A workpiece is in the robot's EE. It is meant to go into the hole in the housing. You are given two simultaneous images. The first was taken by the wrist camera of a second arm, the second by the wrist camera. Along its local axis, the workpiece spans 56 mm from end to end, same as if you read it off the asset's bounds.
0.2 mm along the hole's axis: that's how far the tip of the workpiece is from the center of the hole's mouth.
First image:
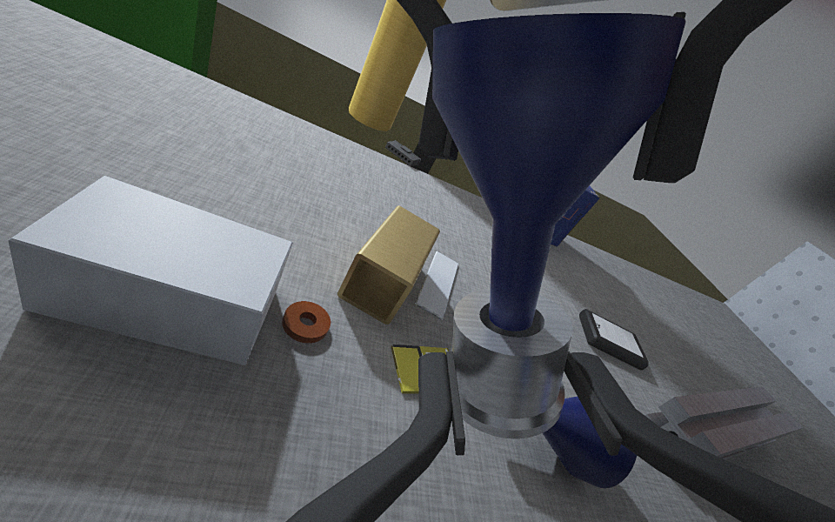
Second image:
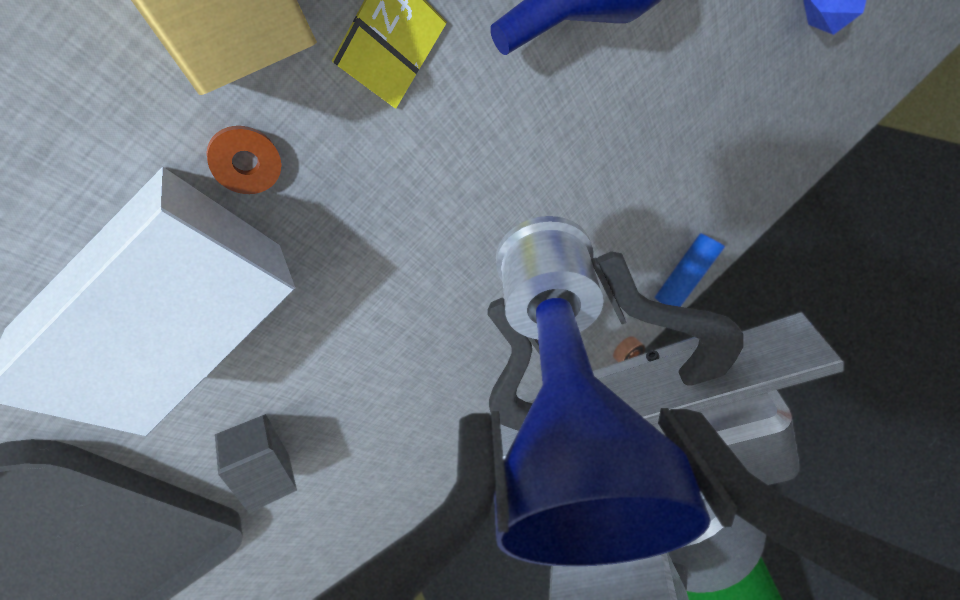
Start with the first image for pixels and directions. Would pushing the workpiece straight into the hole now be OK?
Yes. It's lined up and straight, so guide it straight in.
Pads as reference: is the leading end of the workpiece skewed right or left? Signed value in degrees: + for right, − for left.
0
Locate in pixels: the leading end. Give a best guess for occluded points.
(510, 318)
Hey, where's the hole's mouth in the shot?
(511, 317)
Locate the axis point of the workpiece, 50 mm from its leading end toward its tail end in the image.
(543, 70)
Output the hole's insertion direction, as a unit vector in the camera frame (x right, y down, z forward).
[0.01, 0.89, 0.46]
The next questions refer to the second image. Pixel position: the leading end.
(553, 310)
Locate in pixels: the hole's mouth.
(553, 308)
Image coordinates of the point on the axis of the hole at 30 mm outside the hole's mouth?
(573, 406)
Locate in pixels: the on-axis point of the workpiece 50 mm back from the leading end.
(593, 502)
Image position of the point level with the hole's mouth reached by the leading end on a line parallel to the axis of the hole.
(553, 310)
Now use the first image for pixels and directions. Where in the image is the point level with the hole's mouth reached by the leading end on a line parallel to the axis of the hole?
(510, 318)
